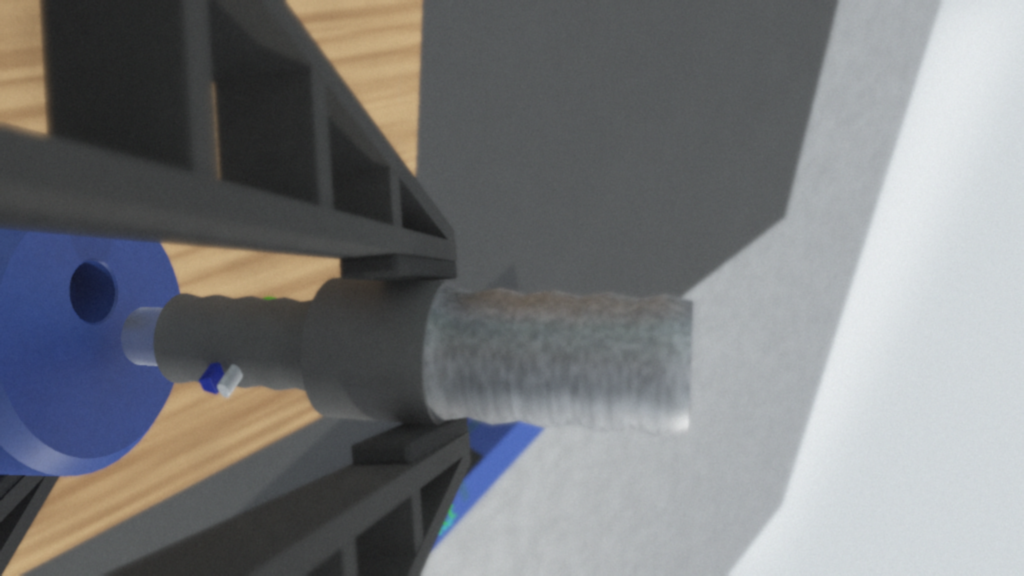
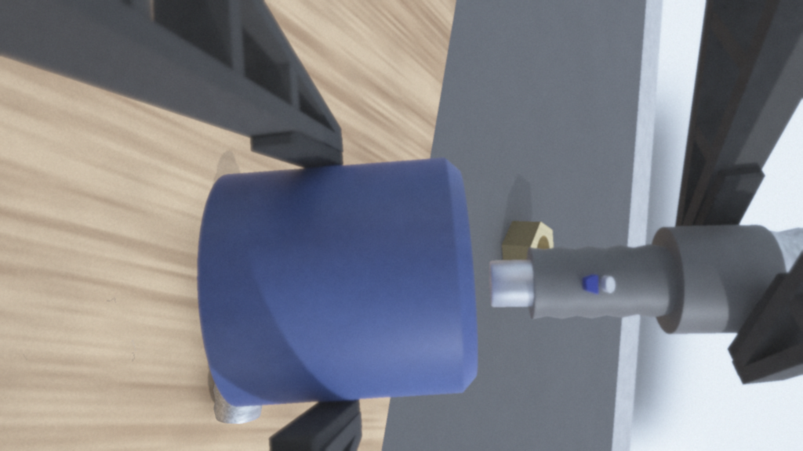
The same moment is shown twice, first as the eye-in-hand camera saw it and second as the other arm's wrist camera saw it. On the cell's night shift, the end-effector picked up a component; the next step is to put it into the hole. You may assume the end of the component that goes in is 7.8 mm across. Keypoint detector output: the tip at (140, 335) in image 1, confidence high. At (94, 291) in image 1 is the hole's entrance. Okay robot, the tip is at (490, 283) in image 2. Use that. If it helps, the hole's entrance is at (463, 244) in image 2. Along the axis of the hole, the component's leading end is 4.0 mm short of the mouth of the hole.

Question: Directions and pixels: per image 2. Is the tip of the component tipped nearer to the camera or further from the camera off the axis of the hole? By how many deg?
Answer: Further, 2 degrees
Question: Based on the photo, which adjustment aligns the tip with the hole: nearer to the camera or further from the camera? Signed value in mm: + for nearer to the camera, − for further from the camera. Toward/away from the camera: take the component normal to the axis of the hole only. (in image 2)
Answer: -0.6
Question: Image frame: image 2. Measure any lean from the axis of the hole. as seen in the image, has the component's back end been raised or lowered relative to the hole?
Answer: it's been lowered.
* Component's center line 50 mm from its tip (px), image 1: (498, 355)
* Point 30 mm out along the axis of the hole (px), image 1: (302, 285)
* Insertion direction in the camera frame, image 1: [-0.97, 0.03, 0.23]
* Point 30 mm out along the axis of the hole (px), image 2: (641, 231)
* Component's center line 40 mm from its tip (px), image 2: (737, 278)
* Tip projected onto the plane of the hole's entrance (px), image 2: (466, 285)
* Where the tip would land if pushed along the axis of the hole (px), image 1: (115, 336)
